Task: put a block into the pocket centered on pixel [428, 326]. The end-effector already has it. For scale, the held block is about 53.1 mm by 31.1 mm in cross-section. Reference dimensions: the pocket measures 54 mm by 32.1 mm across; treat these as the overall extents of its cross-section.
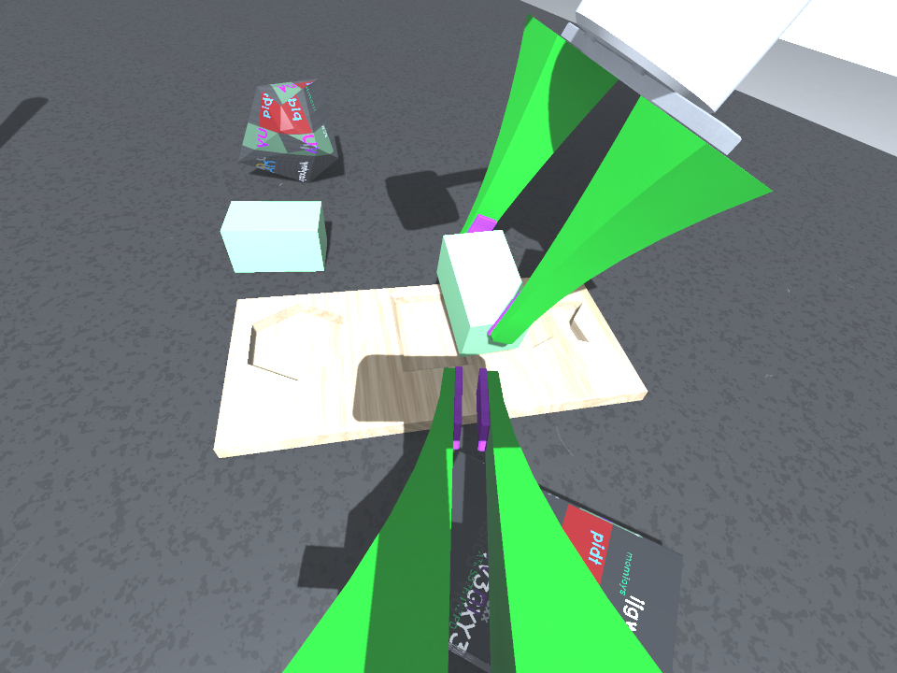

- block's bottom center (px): (475, 308)
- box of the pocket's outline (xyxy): [393, 291, 468, 368]
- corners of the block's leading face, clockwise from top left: (436, 272), (489, 266), (518, 348), (460, 357)
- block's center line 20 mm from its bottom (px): (483, 287)
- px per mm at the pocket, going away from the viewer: 1.3
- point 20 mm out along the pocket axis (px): (430, 299)
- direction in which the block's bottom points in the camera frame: [-0.13, 0.48, 0.87]
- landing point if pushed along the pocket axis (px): (473, 324)
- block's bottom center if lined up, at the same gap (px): (429, 310)
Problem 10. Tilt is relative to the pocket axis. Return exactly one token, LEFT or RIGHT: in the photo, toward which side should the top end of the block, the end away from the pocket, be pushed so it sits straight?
LEFT
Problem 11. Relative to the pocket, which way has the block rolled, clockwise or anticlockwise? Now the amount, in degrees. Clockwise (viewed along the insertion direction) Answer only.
3 deg anticlockwise
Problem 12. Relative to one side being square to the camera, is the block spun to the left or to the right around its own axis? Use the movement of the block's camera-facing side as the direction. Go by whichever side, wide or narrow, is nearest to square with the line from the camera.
right
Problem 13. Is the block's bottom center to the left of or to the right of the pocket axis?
right
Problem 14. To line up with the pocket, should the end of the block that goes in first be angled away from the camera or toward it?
toward
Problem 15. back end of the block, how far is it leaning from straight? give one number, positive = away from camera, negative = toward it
-13°
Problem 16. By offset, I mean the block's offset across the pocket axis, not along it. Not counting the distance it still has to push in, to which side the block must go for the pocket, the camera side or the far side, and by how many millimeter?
To the camera side, 6 mm.
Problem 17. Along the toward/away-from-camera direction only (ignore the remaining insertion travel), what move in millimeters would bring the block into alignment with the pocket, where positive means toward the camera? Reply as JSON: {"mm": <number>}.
{"mm": 6}
